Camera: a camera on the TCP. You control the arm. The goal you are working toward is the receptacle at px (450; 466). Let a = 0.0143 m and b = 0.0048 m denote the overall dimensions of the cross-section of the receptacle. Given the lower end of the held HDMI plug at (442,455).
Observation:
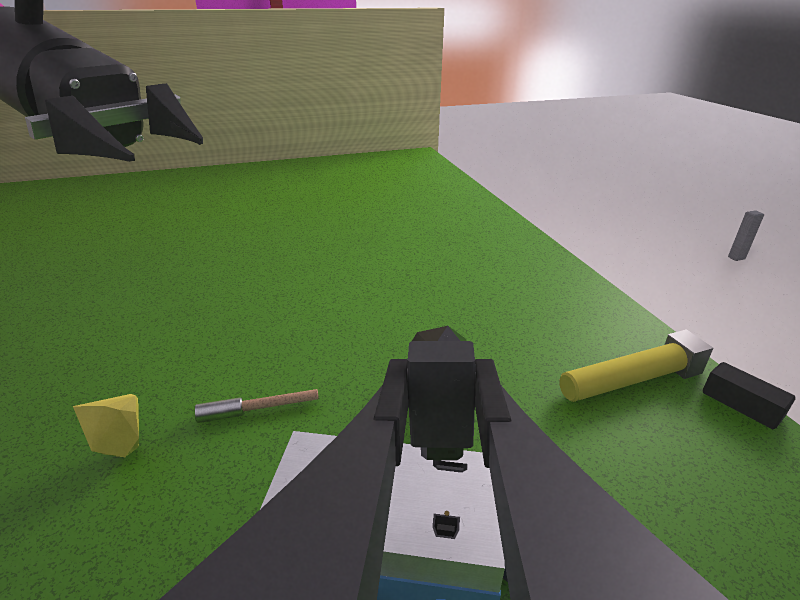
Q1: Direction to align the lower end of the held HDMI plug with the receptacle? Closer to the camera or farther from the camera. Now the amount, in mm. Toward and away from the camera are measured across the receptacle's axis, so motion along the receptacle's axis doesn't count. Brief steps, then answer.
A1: Tip at (442,455), receptacle at (450,466)
Gap along the axis ≈ 34.8 mm
Pushed straight in, it lands at (437,518)
Its miss has a component of 53.5 px closer to the camera
Scale that way ≈ 2.18 px/mm
Offset = 53.5 / 2.18 = 24.5 mm
=> 24.5 mm farther

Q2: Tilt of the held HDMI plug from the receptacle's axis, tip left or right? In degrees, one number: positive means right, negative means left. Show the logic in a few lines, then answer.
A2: Tip at (442,455)
30 mm back along its center line: (441,387)
If it were straight, that would be at (447,388)
The difference has a component of 5.7 px left
At about 3.33 px/mm, that's 5.7 / 3.33 = 1.7 mm
Its rear end leans asin(1.7 / 30) = 3° that way, so its tip points right
=> 3

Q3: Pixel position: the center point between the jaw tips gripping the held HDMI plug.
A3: (441,378)

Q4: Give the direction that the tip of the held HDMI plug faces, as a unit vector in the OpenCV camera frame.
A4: [0.05, 0.85, 0.52]
